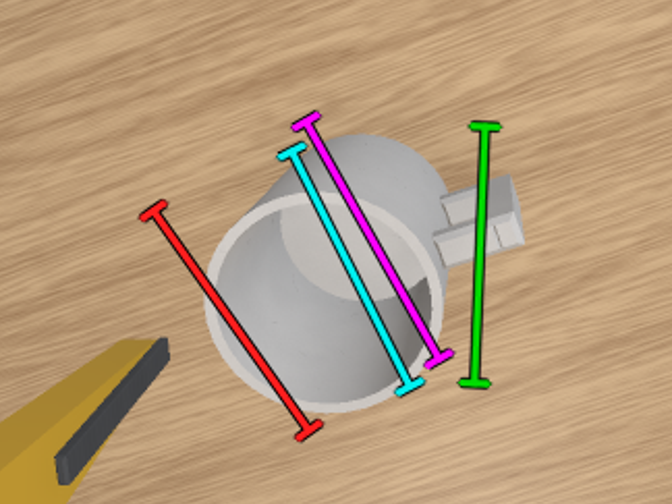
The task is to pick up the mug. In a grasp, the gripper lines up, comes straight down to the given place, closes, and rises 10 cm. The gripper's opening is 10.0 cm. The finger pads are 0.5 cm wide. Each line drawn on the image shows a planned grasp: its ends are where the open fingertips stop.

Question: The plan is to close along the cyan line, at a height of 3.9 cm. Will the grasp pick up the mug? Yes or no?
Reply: Yes
